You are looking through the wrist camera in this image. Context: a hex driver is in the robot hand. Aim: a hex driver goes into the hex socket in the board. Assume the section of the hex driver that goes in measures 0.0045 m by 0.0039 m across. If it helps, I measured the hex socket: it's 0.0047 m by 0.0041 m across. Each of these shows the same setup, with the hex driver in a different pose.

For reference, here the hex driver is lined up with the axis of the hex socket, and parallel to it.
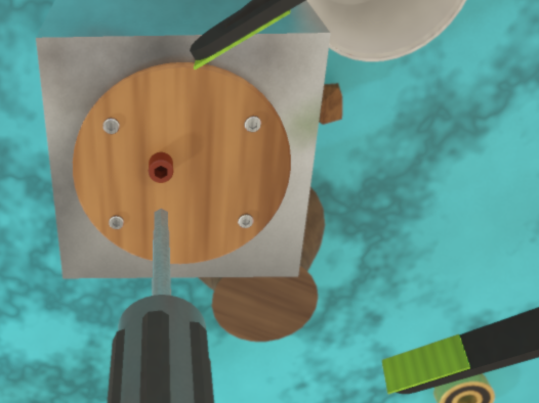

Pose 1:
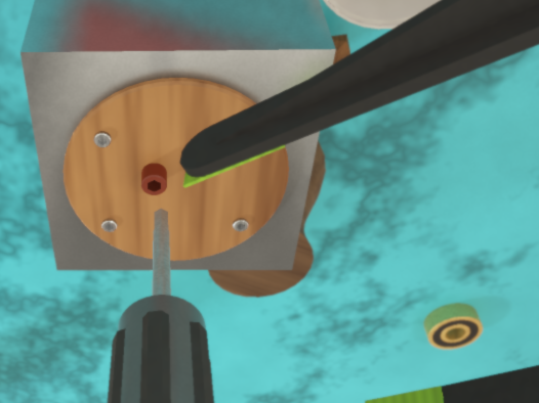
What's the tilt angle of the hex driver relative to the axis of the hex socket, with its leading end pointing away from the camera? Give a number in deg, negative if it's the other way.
12
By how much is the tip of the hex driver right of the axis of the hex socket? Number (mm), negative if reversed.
2.1
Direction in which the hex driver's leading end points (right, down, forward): [0.01, -0.59, 0.81]

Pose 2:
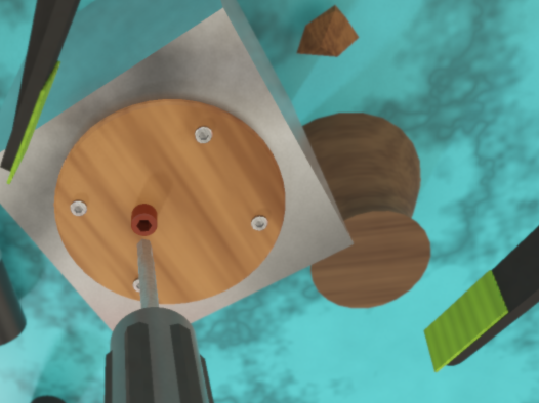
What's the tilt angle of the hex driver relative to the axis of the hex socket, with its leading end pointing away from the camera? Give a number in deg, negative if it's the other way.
7
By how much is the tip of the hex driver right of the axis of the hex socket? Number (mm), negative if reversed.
0.1
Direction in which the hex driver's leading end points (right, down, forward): [-0.04, -0.49, 0.87]

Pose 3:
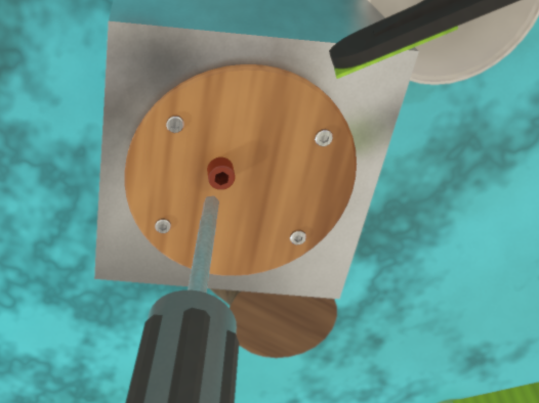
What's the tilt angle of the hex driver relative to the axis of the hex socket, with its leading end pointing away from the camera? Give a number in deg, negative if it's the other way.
-1
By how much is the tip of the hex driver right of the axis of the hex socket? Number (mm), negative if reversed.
-3.8
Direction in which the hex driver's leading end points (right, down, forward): [0.16, -0.62, 0.77]

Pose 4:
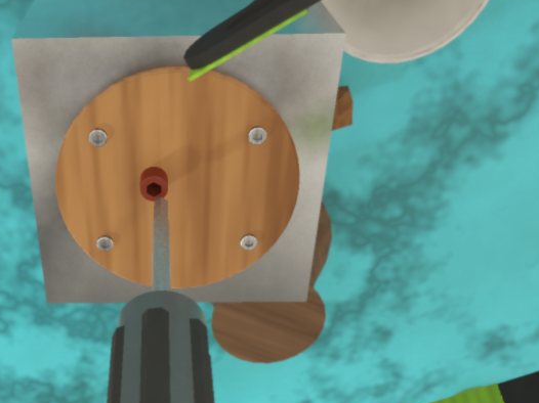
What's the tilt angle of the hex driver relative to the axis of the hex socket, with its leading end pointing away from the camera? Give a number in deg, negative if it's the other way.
-2
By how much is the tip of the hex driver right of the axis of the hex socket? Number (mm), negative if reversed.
2.0
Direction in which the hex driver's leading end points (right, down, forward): [0.01, -0.62, 0.78]

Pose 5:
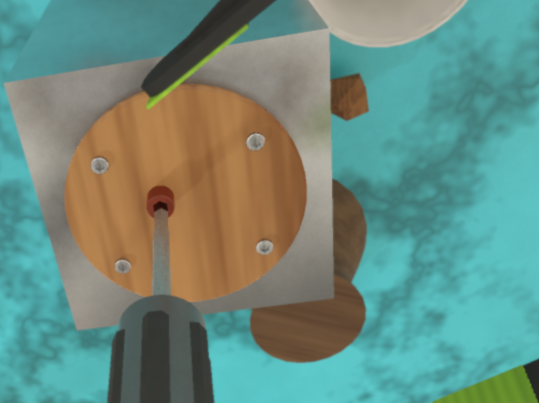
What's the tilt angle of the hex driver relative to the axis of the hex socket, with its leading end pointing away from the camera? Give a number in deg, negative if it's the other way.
0
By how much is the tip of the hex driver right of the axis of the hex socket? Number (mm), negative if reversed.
0.2
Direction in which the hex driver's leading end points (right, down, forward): [0.01, -0.59, 0.81]

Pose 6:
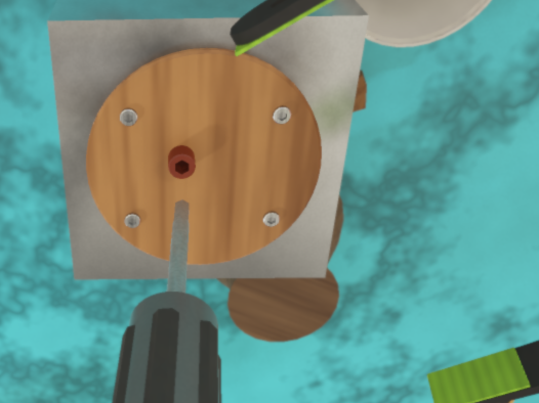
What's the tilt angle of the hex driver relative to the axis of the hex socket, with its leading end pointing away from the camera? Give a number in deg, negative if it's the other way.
-1
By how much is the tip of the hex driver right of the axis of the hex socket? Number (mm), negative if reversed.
-0.6
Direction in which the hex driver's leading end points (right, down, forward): [0.08, -0.61, 0.79]

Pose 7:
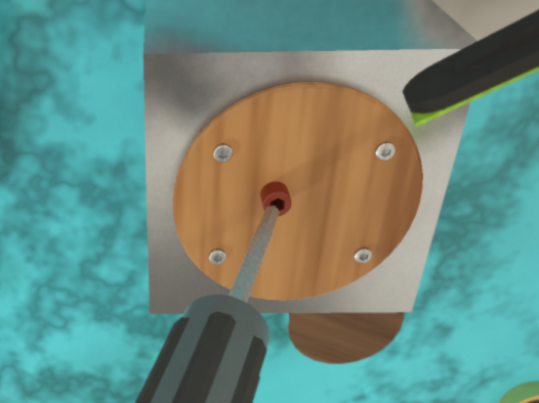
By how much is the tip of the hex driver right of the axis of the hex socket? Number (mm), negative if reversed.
-1.8
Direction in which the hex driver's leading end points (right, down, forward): [0.33, -0.59, 0.74]
